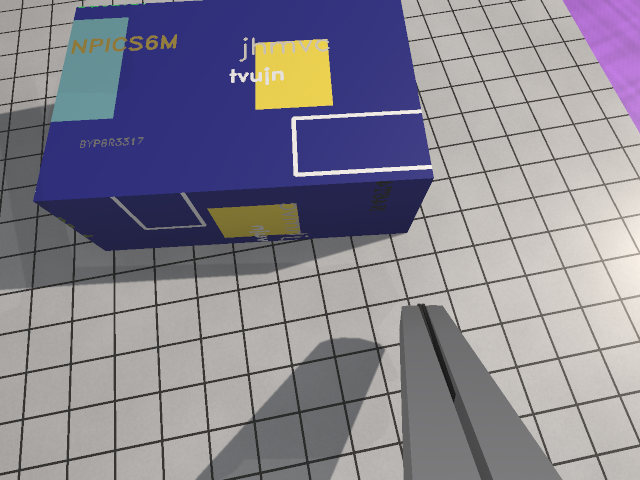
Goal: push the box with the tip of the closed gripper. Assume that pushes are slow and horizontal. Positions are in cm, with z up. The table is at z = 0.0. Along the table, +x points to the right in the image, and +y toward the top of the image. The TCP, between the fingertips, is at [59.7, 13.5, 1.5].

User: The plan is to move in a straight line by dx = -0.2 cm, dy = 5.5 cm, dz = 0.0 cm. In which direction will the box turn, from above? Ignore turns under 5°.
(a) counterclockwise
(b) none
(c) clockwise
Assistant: a
